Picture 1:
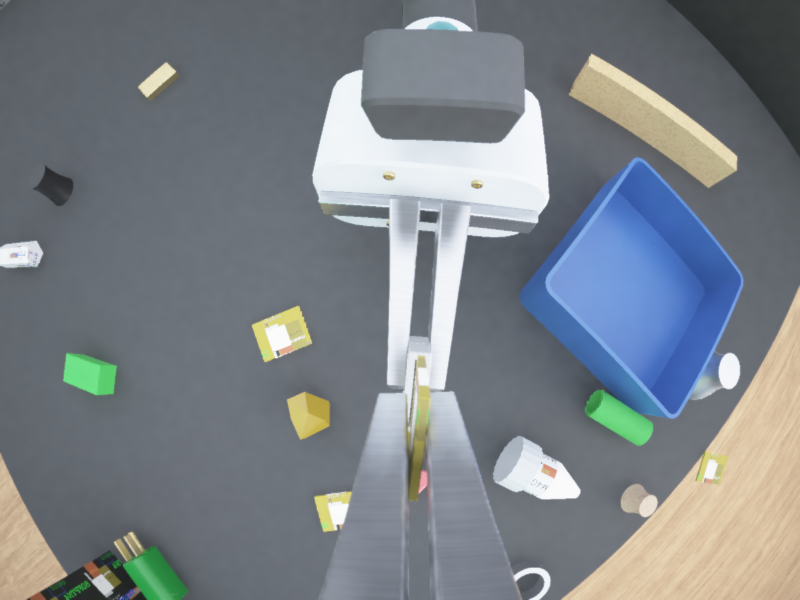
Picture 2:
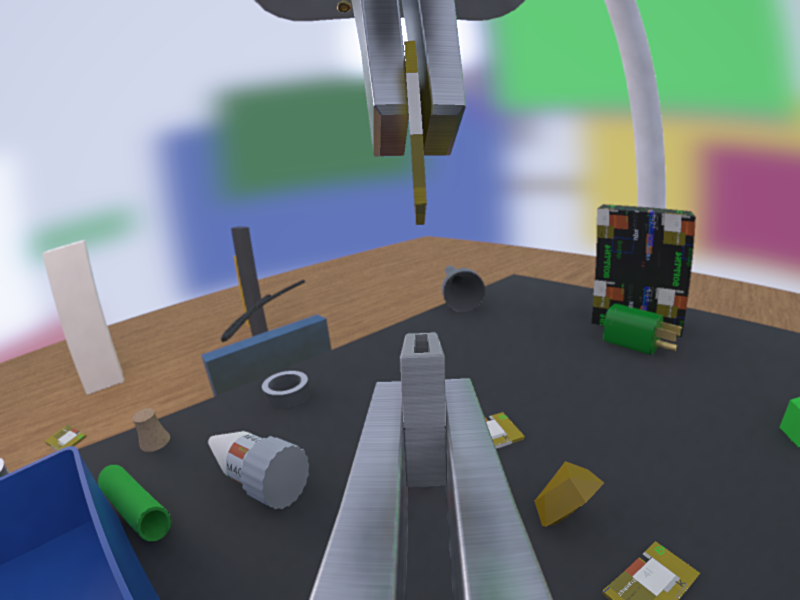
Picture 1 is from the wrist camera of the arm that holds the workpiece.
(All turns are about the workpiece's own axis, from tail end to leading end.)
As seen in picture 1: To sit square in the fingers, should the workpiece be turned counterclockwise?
Yes
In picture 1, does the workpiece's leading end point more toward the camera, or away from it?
Away
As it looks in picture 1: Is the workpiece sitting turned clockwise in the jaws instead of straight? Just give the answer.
Yes
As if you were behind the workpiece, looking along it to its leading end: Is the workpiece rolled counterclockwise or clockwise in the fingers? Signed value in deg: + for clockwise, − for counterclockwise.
6.8
